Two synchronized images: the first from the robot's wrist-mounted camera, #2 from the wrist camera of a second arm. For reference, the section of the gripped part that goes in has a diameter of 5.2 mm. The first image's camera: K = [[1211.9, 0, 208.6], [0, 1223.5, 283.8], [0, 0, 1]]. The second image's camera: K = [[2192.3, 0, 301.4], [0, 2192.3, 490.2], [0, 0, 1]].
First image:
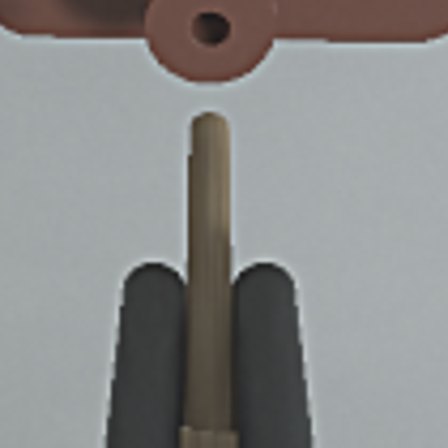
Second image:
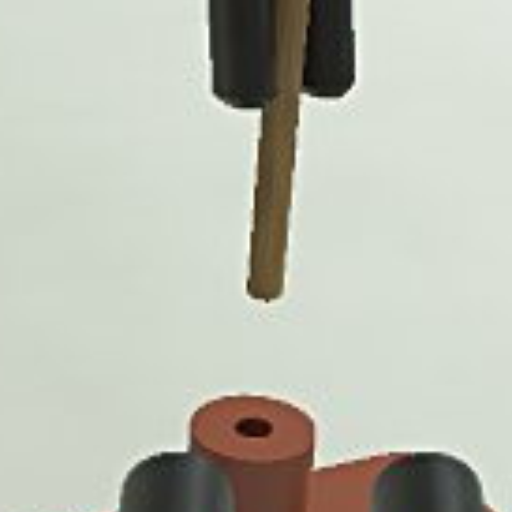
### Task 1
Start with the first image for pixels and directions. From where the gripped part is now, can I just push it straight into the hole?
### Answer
Yes. It's lined up and straight, so guide it straight in.

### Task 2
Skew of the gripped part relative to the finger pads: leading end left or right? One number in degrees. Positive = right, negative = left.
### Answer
0
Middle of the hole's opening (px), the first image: [209, 30]
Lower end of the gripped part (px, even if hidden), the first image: [209, 125]
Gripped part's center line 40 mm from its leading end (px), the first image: [209, 359]
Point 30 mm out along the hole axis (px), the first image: [210, 167]
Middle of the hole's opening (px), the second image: [253, 427]
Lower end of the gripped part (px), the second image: [264, 295]
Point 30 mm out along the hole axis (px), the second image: [270, 243]
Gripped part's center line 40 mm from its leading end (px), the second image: [287, 24]
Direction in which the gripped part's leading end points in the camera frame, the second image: [-0.09, 0.84, 0.53]
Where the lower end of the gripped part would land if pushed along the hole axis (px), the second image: [252, 427]
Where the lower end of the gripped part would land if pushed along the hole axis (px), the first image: [209, 29]
